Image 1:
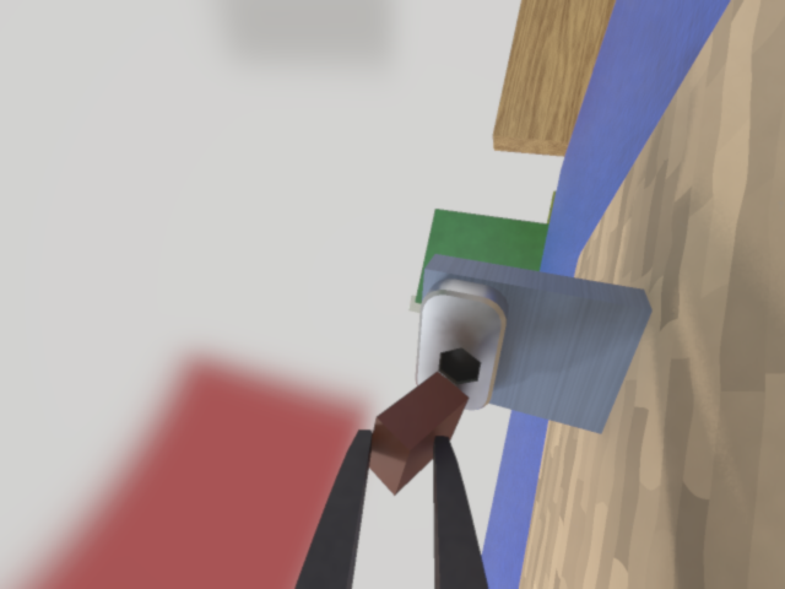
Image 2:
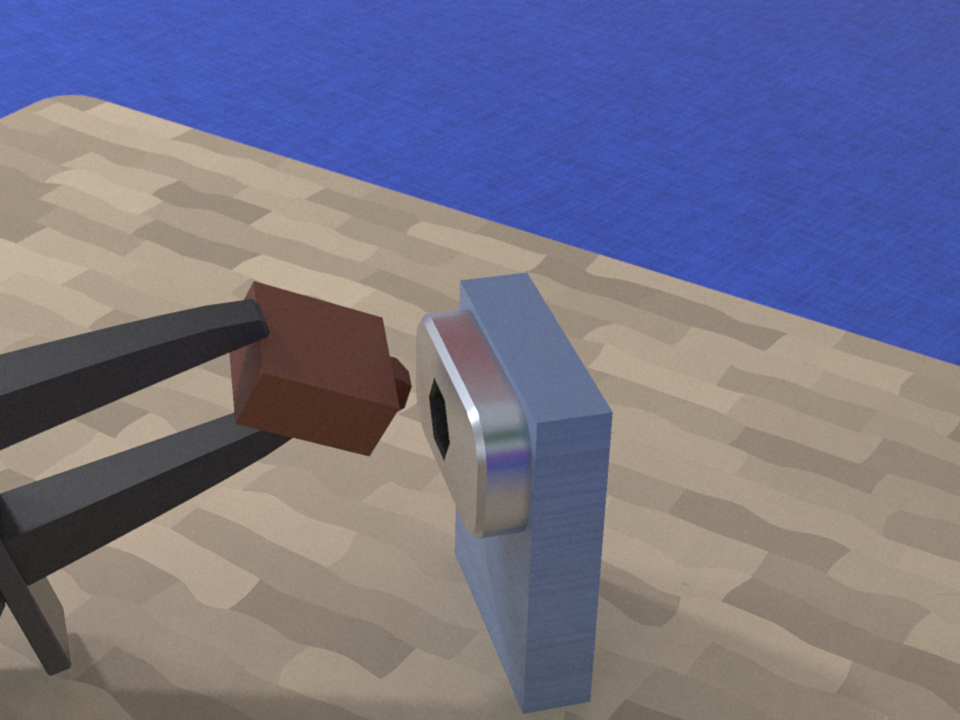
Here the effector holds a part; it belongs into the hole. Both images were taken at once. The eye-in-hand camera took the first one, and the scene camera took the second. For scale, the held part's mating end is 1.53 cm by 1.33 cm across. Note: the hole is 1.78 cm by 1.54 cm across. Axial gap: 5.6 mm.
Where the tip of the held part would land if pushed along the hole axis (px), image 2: (424, 389)
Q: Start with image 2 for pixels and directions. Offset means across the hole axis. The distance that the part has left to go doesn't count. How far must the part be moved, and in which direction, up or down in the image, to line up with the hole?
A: 7.4 mm down
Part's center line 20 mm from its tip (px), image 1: (422, 426)
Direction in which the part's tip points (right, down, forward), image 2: [0.88, 0.24, 0.42]
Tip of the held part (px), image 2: (402, 392)
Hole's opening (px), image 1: (459, 366)
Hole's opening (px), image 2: (439, 419)
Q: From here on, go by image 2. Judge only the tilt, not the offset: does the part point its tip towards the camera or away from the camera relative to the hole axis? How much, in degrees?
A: 13° away
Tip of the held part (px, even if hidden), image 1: (453, 400)
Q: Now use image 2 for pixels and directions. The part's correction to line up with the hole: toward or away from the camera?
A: Toward
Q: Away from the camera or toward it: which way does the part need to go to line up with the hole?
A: toward
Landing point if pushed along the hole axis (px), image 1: (456, 391)
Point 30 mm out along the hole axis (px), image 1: (441, 417)
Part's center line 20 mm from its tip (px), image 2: (324, 372)
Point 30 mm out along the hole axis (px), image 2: (311, 437)
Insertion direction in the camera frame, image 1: [0.35, -0.45, 0.82]
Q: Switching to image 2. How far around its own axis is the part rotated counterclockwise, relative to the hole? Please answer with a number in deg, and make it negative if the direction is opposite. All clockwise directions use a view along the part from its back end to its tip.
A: -11
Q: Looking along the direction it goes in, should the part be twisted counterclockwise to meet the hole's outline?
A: Yes.
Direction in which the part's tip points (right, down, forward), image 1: [0.70, -0.35, 0.62]
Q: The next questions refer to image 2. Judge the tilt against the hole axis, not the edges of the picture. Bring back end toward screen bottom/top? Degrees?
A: Toward screen bottom, 21°
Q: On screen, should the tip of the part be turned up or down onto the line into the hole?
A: up
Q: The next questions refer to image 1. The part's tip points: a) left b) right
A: b
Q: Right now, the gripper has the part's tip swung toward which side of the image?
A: Right
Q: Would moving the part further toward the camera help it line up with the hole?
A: Yes
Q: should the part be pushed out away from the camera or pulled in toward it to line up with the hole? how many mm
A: pulled in toward the camera, 13.2 mm
